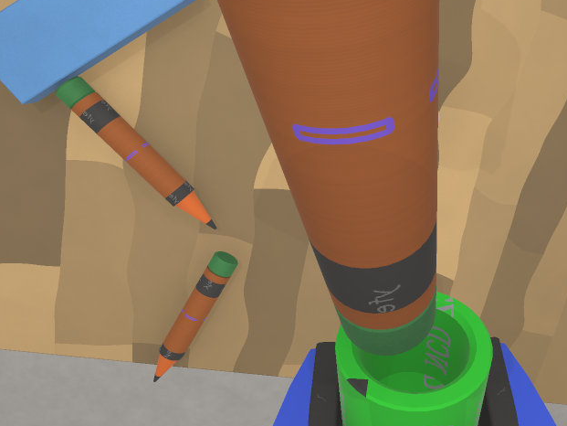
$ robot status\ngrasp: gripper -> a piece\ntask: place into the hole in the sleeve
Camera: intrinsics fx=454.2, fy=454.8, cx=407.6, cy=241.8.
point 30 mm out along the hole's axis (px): (423, 185)
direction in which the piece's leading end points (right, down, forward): [0.05, 0.58, 0.82]
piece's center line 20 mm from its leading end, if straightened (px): (389, 214)
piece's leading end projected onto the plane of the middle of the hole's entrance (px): (388, 326)

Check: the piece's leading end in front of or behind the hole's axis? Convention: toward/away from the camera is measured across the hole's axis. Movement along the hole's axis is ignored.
behind

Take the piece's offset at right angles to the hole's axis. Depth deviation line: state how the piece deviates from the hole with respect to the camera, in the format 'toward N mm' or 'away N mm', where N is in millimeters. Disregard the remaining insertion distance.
away 3 mm
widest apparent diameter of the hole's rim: 113 px
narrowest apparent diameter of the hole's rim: 87 px

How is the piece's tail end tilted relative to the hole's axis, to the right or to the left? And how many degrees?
4 degrees left
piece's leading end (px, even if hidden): (388, 312)
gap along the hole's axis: 3 mm

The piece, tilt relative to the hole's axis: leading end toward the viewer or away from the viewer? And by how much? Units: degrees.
18 degrees away

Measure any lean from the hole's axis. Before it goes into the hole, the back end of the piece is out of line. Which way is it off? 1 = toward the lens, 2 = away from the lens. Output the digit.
1
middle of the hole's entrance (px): (414, 340)
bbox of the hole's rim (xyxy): [357, 300, 470, 388]
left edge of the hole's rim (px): (357, 338)
